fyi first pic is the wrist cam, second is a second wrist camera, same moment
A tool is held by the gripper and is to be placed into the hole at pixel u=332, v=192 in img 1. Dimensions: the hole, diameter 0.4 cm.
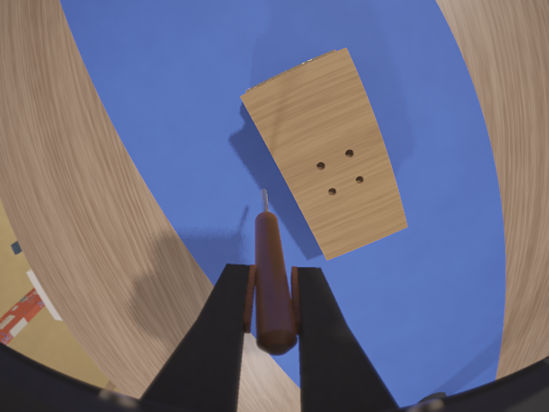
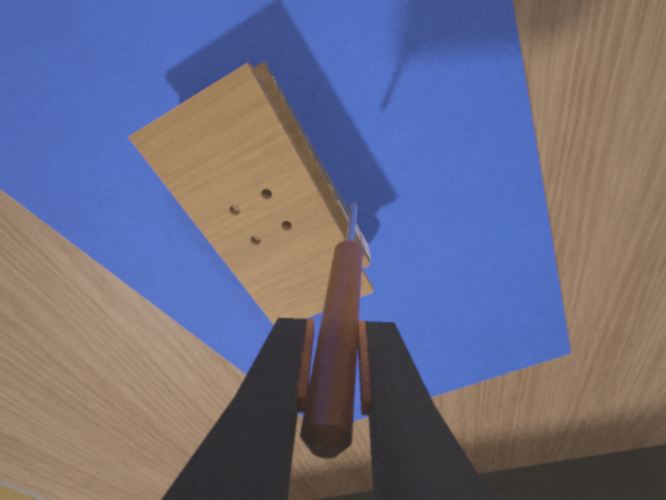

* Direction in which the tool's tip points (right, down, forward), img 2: [0.10, -0.54, 0.83]
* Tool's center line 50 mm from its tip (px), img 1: (268, 244)
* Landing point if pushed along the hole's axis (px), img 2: (354, 200)
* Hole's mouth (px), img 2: (266, 194)
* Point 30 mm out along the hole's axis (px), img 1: (344, 224)
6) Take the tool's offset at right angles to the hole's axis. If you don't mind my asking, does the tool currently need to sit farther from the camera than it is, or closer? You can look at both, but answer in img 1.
farther
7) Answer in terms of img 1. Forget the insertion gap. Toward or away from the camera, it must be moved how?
Away from the camera
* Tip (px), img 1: (263, 188)
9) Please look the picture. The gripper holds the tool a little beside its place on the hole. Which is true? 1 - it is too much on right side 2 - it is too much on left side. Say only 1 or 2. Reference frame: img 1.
2
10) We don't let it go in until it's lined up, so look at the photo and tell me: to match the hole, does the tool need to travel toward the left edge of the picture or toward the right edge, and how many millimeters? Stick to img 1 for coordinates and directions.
Toward the right edge, 33.0 mm
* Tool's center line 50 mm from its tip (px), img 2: (344, 286)
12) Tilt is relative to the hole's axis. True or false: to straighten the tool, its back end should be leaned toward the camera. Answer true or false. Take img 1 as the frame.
false
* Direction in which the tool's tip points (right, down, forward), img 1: [-0.07, -0.42, 0.91]
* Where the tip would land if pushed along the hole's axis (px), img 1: (263, 187)
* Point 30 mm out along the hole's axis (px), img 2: (246, 227)
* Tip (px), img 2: (354, 202)
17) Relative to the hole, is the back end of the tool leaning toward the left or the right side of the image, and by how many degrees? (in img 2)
Toward the left side, 3 degrees
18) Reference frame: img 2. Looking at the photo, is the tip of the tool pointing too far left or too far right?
It's pointing too far right.
